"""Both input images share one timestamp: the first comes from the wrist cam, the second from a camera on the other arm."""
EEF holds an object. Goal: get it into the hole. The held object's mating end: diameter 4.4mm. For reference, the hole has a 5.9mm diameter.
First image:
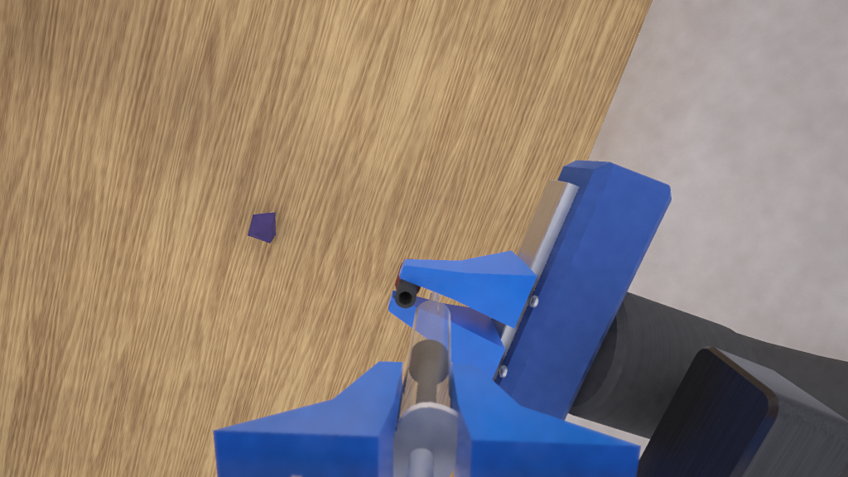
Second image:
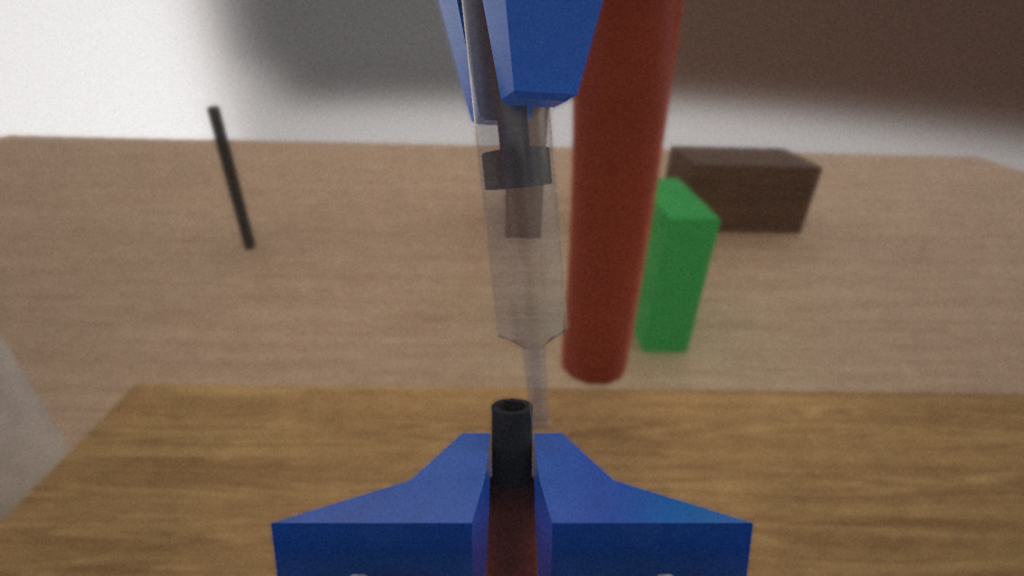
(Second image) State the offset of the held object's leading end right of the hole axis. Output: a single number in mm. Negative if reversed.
5.9

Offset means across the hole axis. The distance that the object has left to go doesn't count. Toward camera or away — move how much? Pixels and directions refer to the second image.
10.7 mm away from the camera.

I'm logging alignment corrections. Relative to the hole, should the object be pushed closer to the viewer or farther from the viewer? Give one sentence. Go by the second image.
It should be pushed farther from the viewer.

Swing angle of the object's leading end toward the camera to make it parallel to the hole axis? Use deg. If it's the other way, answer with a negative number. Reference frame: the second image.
0

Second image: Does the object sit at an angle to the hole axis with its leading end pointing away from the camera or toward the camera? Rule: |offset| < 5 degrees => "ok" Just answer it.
ok
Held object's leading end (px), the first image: (434, 295)
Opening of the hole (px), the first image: (405, 298)
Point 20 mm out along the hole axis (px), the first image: (401, 316)
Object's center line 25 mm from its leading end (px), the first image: (431, 325)
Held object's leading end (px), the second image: (540, 424)
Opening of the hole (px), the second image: (512, 406)
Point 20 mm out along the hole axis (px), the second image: (512, 314)
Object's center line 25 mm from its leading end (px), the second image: (528, 296)
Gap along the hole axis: 0.9 mm
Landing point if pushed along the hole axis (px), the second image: (540, 428)
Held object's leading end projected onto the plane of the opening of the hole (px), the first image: (434, 294)
